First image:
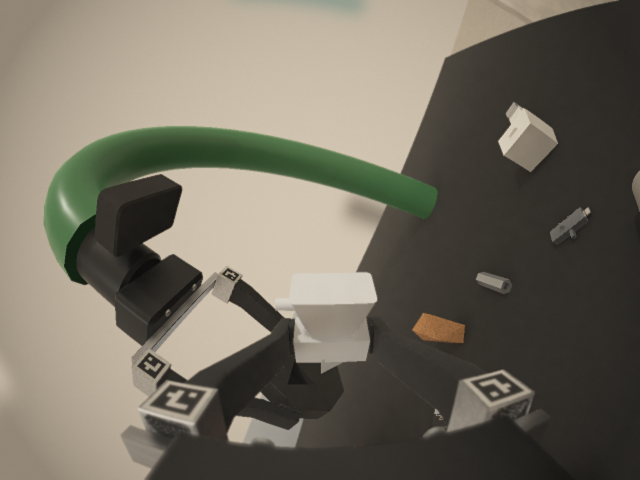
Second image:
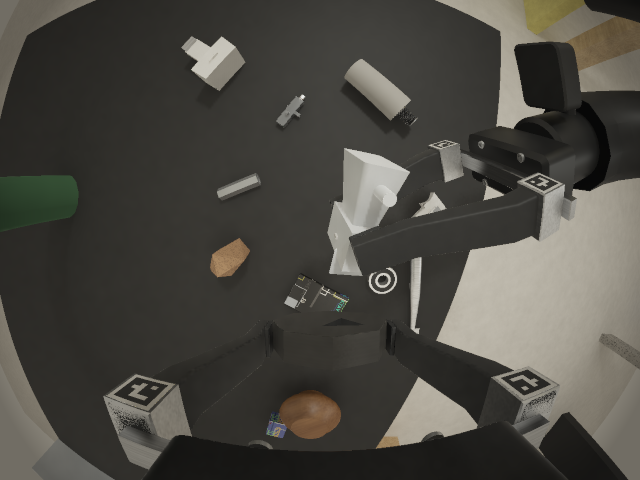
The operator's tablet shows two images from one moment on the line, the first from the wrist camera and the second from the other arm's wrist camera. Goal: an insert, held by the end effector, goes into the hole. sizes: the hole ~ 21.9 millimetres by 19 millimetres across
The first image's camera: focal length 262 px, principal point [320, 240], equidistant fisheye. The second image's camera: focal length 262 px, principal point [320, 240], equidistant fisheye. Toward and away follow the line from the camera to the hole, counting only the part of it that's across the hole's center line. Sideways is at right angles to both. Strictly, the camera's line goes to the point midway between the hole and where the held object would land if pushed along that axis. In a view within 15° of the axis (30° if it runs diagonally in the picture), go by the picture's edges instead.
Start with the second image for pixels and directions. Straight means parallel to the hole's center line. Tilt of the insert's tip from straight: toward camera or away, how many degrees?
Away, 31°
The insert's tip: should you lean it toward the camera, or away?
toward
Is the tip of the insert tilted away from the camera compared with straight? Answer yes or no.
yes
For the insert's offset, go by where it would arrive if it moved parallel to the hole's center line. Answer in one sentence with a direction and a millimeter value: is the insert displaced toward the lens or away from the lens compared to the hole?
It is displaced 5.9 mm away from the lens.
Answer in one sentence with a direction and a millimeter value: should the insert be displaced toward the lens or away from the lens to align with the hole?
It should be displaced 5.9 mm toward the lens.
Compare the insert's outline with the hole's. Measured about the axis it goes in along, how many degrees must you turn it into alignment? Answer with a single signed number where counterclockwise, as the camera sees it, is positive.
-11 degrees
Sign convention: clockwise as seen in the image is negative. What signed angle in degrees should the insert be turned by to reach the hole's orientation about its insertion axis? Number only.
-11
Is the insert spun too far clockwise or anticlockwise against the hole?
anticlockwise
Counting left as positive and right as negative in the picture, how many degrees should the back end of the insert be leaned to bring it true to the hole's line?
14°
